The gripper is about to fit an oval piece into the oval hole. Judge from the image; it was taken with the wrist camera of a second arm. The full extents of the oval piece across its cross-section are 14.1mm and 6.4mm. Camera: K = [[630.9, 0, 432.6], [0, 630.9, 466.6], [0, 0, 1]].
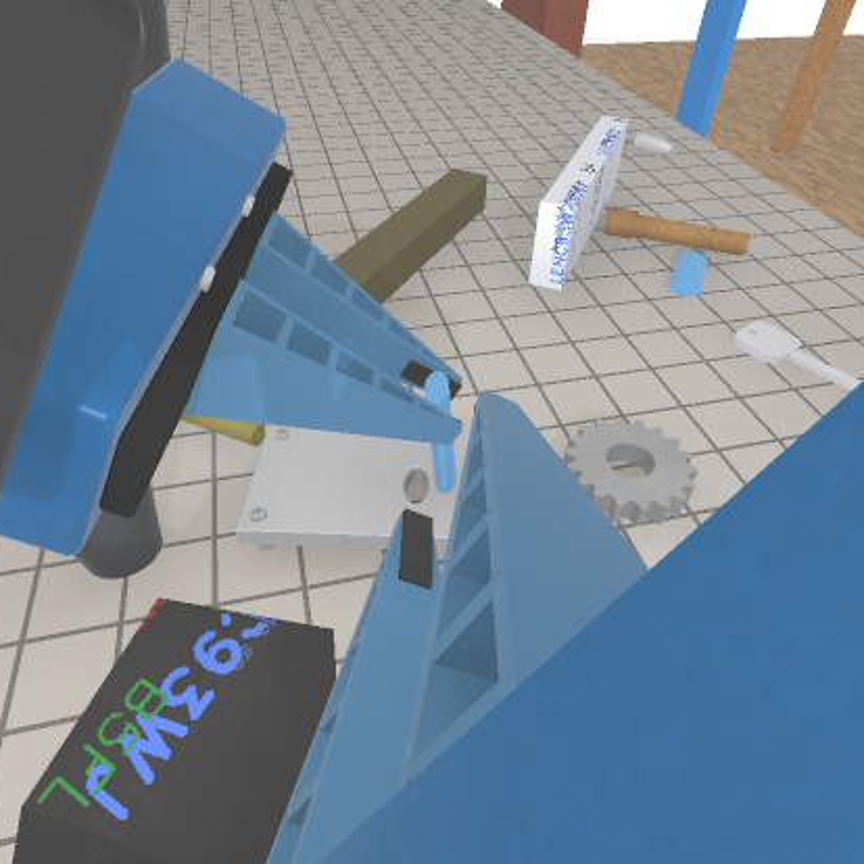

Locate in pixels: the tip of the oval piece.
[445, 476]
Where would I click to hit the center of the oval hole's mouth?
[416, 484]
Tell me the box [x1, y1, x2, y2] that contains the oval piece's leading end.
[434, 460, 456, 493]
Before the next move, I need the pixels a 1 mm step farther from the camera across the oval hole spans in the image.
2.4
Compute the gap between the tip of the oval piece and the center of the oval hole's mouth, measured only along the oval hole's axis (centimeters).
0.47
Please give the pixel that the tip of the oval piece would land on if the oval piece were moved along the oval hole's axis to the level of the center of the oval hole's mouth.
[445, 487]
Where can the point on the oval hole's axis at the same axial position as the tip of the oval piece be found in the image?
[416, 473]
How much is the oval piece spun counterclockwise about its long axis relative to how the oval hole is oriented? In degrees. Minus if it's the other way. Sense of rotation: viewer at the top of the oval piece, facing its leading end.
0.0
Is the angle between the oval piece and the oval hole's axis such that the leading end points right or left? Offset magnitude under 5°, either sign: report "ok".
right
